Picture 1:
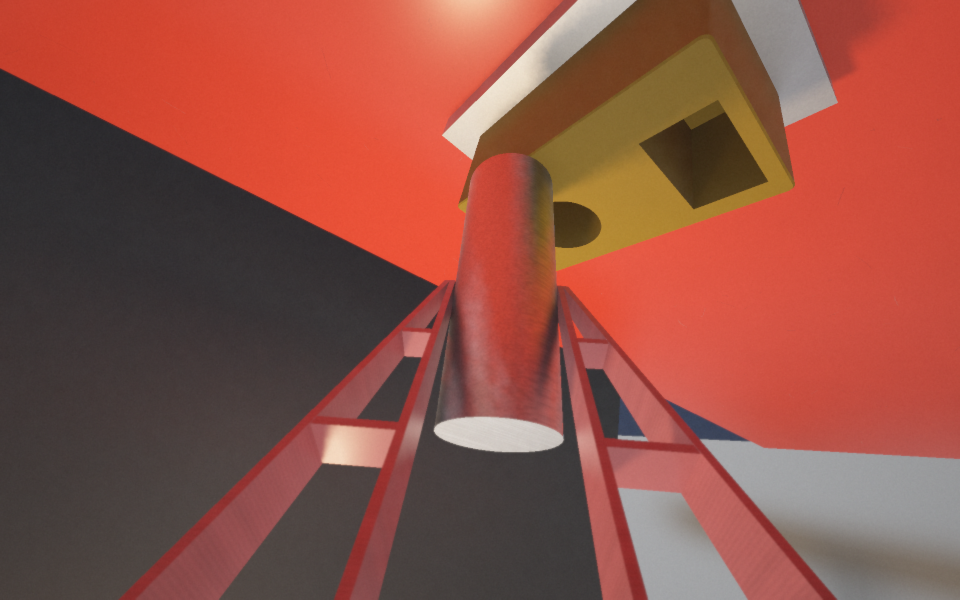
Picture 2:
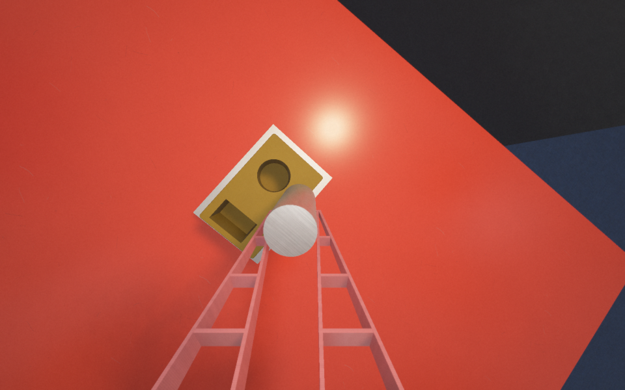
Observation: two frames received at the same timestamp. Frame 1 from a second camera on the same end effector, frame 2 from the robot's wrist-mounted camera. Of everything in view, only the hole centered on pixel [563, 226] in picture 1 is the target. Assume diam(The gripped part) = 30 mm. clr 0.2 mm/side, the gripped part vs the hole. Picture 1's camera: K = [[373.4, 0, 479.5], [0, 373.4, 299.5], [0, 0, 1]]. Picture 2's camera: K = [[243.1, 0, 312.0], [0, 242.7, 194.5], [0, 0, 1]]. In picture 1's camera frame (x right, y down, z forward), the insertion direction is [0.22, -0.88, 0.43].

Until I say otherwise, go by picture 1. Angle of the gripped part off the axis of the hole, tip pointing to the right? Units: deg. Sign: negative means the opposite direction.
-8
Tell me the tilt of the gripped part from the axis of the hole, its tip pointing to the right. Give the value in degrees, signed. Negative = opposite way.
-8
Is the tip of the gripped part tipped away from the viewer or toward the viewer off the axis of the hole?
Away
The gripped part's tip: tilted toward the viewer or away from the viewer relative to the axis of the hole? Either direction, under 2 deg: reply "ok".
Away
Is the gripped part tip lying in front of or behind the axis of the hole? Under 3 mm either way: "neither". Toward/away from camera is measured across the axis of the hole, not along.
In front
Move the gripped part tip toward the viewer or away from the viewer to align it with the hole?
Away
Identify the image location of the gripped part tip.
x=510, y=189
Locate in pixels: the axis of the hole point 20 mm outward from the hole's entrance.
x=556, y=266
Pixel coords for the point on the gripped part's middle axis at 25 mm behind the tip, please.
x=508, y=239
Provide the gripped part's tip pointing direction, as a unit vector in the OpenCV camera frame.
[0.08, -0.83, 0.56]
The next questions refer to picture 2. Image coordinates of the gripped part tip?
x=299, y=200
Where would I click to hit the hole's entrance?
x=274, y=175
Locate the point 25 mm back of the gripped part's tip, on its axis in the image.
x=297, y=206
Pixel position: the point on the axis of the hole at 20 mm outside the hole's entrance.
x=273, y=174
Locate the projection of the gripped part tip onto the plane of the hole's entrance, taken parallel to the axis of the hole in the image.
x=298, y=199
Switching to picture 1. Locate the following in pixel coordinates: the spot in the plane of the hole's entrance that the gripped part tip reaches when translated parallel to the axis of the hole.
x=513, y=179
